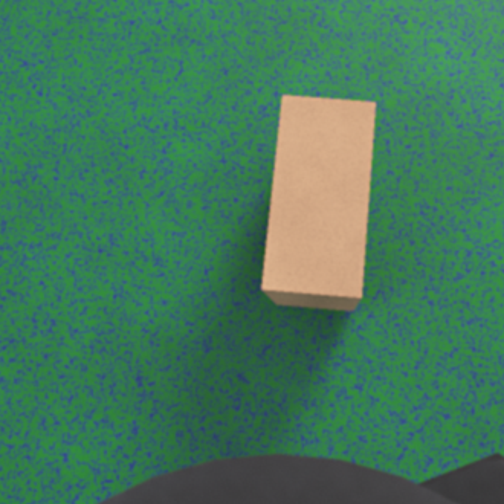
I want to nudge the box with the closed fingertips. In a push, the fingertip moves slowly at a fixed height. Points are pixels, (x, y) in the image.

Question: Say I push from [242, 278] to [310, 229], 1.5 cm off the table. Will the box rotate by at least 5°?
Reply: Yes.
